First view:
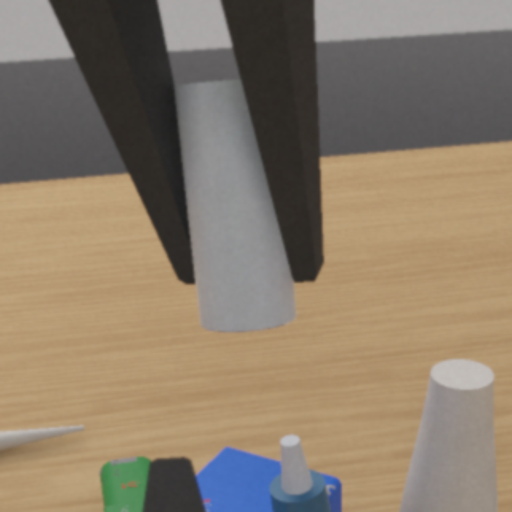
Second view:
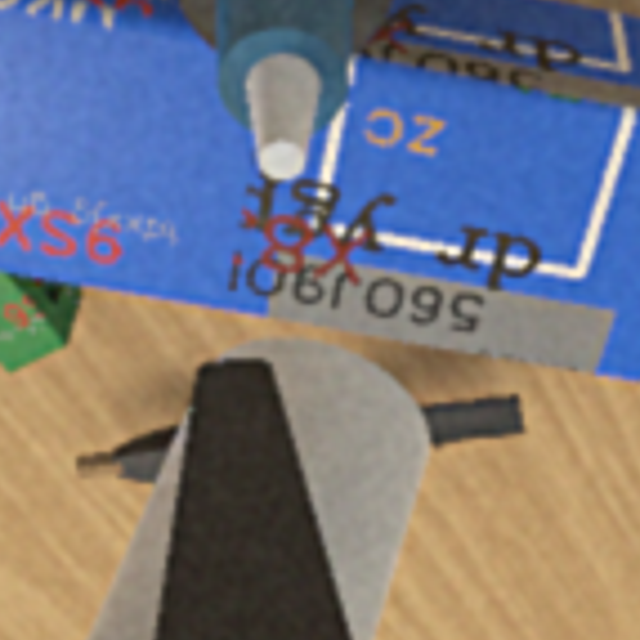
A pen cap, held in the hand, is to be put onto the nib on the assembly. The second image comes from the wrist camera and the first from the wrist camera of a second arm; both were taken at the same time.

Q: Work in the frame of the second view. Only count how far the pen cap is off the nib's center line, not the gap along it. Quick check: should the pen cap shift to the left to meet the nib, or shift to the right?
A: It should shift to the left.
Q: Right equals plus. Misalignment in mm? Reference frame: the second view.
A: 2.7 mm
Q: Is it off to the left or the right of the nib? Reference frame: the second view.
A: right
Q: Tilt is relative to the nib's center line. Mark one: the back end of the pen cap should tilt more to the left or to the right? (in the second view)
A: right
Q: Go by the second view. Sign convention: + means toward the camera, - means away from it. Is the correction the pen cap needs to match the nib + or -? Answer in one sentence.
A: The correction is +.
